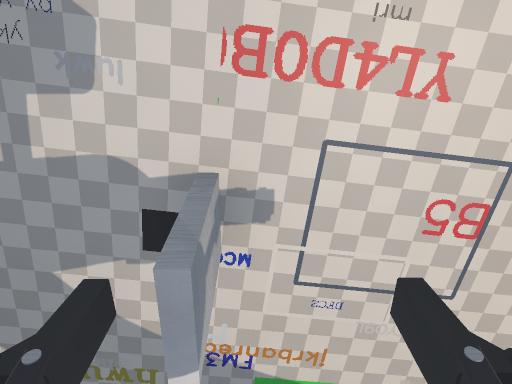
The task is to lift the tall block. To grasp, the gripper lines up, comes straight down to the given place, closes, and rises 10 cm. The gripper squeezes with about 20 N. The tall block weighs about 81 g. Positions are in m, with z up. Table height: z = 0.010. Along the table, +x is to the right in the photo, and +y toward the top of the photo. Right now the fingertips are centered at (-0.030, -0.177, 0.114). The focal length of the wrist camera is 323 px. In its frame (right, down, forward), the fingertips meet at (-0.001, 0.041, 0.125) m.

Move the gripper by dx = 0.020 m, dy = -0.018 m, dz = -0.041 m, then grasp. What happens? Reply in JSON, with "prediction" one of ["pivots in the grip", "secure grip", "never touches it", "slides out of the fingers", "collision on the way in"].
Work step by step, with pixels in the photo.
Open fingertips: (187, 270) and (393, 269)
Their height above the table: 0.063 m
Way in: a finger hits the tall block at (164, 349).
Answer: {"prediction": "collision on the way in"}
